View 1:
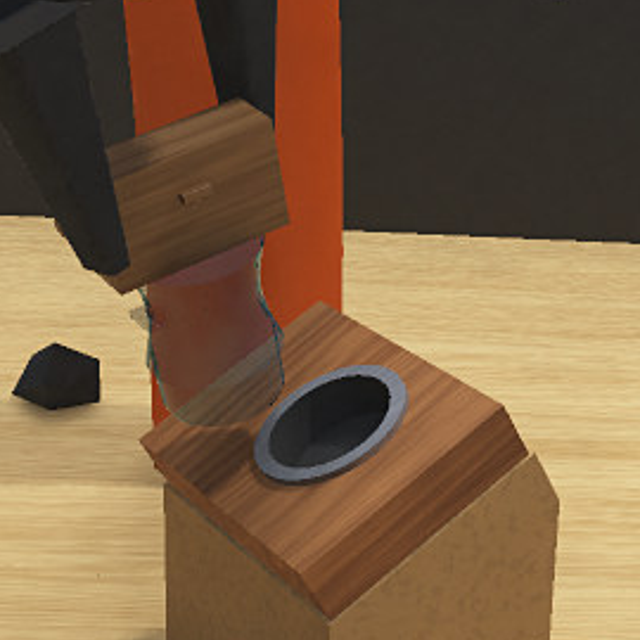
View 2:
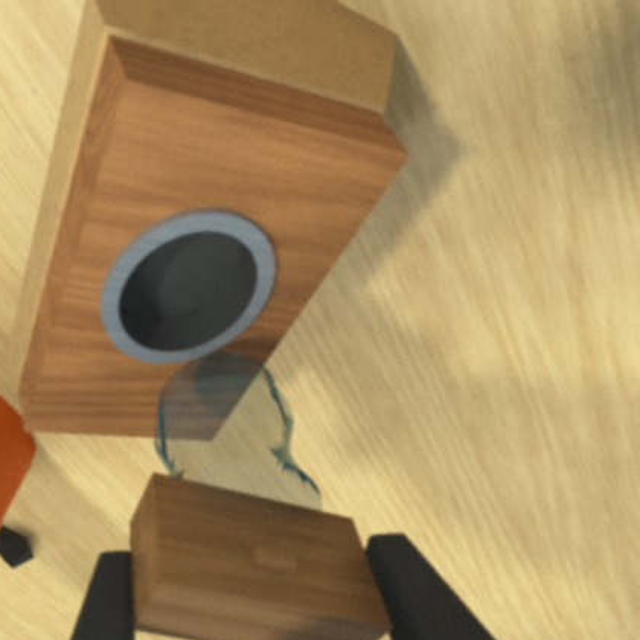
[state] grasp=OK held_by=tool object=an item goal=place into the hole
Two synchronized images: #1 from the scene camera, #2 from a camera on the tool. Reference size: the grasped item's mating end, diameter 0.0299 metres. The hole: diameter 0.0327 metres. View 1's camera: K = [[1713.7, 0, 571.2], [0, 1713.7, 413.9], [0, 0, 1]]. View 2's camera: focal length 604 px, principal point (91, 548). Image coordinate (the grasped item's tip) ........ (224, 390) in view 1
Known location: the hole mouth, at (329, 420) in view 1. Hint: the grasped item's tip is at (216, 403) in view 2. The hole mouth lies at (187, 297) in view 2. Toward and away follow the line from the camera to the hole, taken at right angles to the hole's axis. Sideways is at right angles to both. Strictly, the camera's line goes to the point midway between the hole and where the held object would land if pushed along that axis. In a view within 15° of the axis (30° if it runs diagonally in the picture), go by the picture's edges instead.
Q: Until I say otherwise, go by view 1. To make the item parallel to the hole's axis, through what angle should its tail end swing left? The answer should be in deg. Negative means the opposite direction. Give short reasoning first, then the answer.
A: Leading end at (224, 390)
50 mm back along its center line: (185, 216)
If it were straight, that would be at (120, 230)
The difference has a component of 63.1 px right
At about 4.45 px/mm, that's 63.1 / 4.45 = 14.2 mm
Its tail end leans asin(14.2 / 50) = 16° that way, so its leading end points left
Final answer: 16

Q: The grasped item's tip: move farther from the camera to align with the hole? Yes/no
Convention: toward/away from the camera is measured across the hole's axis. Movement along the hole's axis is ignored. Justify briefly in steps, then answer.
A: View 1: leading end at (224, 390), hole at (329, 420)
View 2: leading end at (216, 403), hole at (187, 297)
Let g be the gap along the axis, d the offset away from view 1's camera, and s the offset to the right in view 1
s ≈ -17.6 mm
In view 1 it looks 19.4 mm out along the axis: 0.84 g + 0.54 d + 0.01 s = 19.4
In view 2 it looks -2.4 mm across the axis (right is positive): -0.8 d - 0.6 s = -2.4
Solving: g = 12.9 mm, d = 16.2 mm
Final answer: no
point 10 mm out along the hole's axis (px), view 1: (311, 390)
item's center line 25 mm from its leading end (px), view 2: (229, 467)
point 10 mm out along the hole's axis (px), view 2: (198, 327)
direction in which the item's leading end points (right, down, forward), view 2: [0.02, -0.74, 0.67]
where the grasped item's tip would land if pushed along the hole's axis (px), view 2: (202, 366)
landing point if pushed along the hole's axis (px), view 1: (248, 428)

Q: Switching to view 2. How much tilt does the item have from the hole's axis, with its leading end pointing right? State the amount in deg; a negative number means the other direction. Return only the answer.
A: 5

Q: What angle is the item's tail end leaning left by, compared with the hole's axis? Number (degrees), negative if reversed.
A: 5

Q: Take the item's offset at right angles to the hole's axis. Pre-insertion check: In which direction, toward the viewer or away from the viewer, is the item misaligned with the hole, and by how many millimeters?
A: Away from the viewer, 23.8 mm

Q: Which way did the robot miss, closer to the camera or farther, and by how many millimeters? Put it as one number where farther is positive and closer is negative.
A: +23.8 mm
